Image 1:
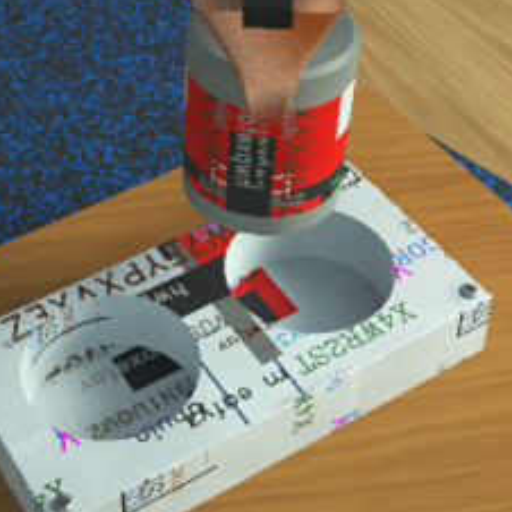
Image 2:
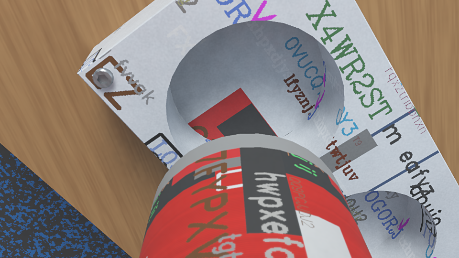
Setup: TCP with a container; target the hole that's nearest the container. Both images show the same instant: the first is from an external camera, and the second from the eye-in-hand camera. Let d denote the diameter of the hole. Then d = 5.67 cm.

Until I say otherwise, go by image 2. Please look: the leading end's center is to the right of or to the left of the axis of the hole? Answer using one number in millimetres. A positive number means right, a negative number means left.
-9.3

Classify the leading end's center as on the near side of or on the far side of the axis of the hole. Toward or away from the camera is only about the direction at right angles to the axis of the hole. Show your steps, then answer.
Image 2: leading end at [247, 215], hole at [256, 109]
Image 1: leading end at [260, 185], hole at [309, 266]
Let g be the gap along the axis, d the offset away from image 2's camera, and s the offset to the right in image 2
s ≈ -9.3 mm
In image 2 it looks 26.8 mm out along the axis: 0.44 g + 0.89 d + 0.07 s = 26.8
In image 1 it looks 24.9 mm out along the axis: 0.68 g - 0.19 d - 0.71 s = 24.9
Solving: g = 31.2 mm, d = 15.4 mm
=> far side

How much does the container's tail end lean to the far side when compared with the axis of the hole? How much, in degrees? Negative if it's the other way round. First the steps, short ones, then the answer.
If it were straight, the container would be seen about 39° from end-on
It's seen about 36° from end-on
Its tail end leans 39 - 36 = 3° to the near side, so its leading end points to the far side
=> -3

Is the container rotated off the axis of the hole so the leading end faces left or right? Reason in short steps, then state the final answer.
Leading end at [247, 215]
10 mm back along its center line: [249, 239]
If it were straight, that would be at [252, 240]
The difference has a component of 1.8 px left
At about 4.0 px/mm, that's 1.8 / 4.0 = 0.4 mm
Its tail end leans asin(0.4 / 10) = 2° that way, so its leading end points right
=> right
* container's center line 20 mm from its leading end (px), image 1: [264, 137]
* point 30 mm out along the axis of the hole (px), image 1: [313, 202]
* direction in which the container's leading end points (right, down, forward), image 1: [-0.01, 0.81, 0.59]
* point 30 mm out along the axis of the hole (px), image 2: [271, 159]
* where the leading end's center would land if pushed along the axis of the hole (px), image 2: [237, 155]
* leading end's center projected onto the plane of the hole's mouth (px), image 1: [259, 252]

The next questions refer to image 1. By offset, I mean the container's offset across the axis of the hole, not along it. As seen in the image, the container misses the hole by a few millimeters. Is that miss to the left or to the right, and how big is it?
To the left, 16.9 mm

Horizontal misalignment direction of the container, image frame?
left
